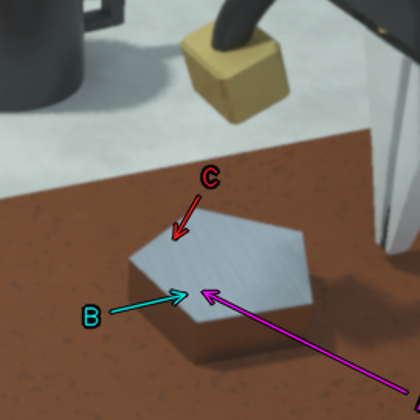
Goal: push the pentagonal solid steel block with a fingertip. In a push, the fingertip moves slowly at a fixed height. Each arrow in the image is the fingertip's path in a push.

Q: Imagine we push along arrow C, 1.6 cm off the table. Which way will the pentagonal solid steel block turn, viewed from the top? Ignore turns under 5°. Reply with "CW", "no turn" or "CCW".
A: CCW
